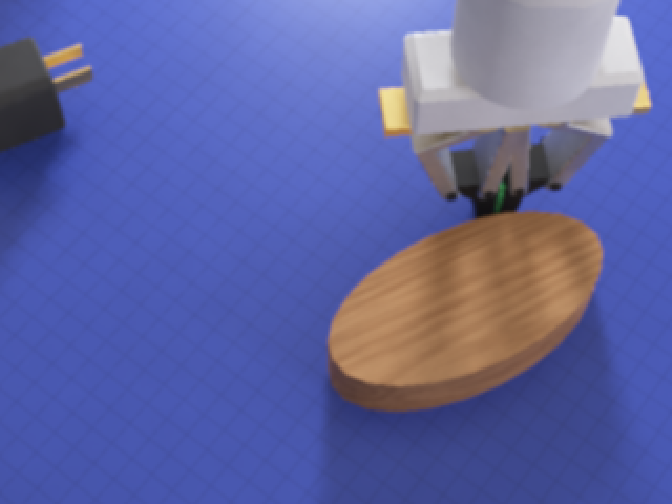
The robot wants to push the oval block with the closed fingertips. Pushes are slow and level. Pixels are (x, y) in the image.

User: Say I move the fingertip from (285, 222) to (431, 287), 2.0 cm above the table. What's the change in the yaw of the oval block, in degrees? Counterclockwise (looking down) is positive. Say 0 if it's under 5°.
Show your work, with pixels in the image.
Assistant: In the image, it goes mostly right.
The center of mass is at (464, 310). Projected to the push's height, it's at (466, 302).
The push's line passes through the center of mass.
Pushing right, through the center of mass, slides it with almost no turn.
Answer: 0
